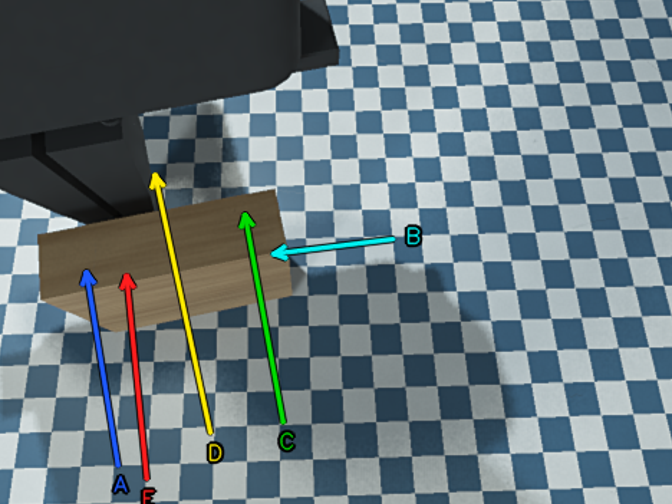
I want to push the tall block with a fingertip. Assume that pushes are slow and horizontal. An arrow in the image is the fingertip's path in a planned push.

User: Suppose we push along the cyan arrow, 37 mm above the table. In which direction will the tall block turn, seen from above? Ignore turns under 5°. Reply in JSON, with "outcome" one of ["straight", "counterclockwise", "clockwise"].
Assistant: {"outcome": "straight"}
